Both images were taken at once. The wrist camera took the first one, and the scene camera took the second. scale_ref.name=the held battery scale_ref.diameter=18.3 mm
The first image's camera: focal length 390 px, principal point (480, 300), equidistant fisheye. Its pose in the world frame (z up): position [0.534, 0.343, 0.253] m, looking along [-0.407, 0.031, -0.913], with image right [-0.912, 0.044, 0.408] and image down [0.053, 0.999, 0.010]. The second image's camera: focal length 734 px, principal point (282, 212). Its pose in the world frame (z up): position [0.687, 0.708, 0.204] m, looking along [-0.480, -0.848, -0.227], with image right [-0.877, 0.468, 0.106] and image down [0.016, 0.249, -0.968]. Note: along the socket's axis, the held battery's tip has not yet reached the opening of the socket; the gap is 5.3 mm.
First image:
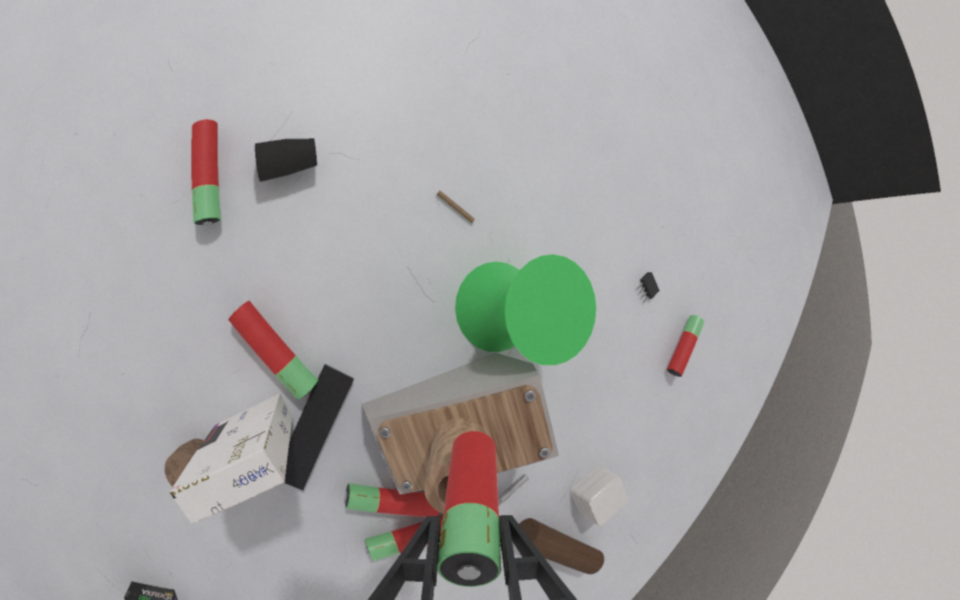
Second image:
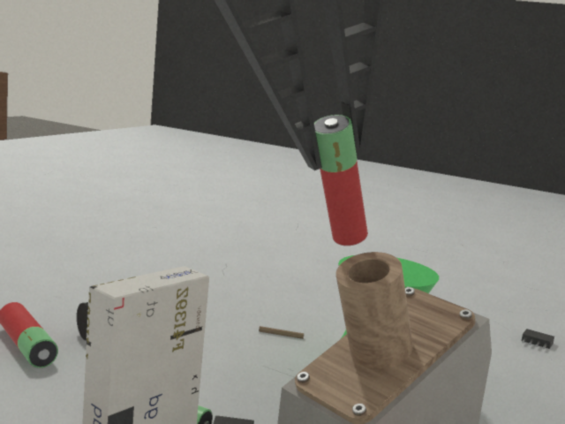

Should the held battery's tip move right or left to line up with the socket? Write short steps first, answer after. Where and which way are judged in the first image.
Tip at (474, 448), socket at (459, 491)
Gap along the axis ≈ 5.3 mm
Pushed straight in, it lands at (473, 442)
Its miss has a component of 14.6 px right
Scale that way ≈ 2.26 px/mm
Offset = 14.6 / 2.26 = 6.5 mm
Answer: left

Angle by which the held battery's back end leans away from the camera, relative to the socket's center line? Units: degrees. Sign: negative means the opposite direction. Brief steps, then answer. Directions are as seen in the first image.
If it were straight, the held battery would be seen about 29° from end-on
It's seen about 34° from end-on
Its back end leans 34 - 29 = 5° away from the camera, so its tip points towards the camera
Answer: 5

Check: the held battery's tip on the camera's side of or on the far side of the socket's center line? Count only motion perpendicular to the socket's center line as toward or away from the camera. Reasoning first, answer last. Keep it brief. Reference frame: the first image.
The first image: tip at (474, 448), socket at (459, 491)
The second image: tip at (350, 235), socket at (368, 270)
Let g be the gap along the axis, d the offset away from the first image's camera, and s the offset to the right in the first image
s ≈ 6.4 mm
In the first image it looks -18.3 mm out along the axis: 0.58 g + 0.82 d - 0.02 s = -18.3
In the second image it looks 18.9 mm out along the axis: 0.83 g - 0.49 d + 0.26 s = 18.9
Solving: g = 5.4 mm, d = -26.0 mm
Answer: camera's side

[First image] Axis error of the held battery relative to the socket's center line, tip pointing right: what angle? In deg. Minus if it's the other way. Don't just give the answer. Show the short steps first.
Tip at (474, 448)
50 mm back along its center line: (470, 534)
If it were straight, that would be at (477, 524)
The difference has a component of 7.0 px left
At about 3.25 px/mm, that's 7.0 / 3.25 = 2.2 mm
Its back end leans asin(2.2 / 50) = 3° that way, so its tip points right
Answer: 3
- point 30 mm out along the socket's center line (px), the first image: (458, 532)
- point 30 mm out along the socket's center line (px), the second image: (359, 216)
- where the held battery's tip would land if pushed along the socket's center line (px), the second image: (351, 244)
